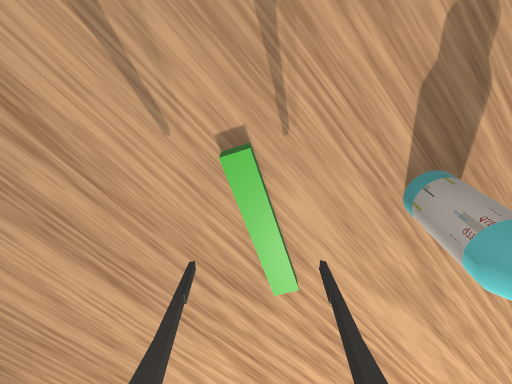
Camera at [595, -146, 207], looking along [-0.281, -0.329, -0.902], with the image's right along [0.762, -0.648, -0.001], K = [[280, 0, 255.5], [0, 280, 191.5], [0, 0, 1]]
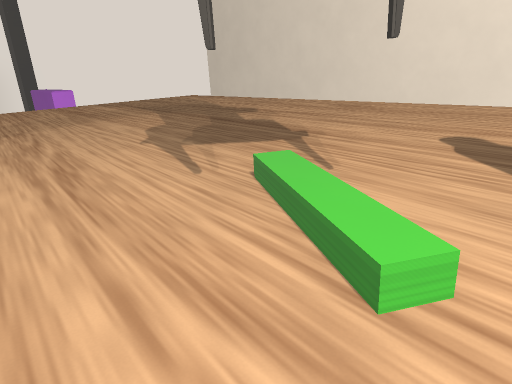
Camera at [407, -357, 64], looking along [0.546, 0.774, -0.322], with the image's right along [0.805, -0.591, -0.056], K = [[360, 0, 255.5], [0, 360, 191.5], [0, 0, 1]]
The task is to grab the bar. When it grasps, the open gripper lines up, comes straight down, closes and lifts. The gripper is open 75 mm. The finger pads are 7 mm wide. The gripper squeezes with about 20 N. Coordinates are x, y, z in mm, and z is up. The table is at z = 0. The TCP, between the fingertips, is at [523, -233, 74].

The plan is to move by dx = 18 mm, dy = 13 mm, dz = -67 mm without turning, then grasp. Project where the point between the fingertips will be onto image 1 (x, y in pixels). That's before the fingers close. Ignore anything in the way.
[264, 186]

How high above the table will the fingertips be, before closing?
7 mm

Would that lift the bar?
Yes
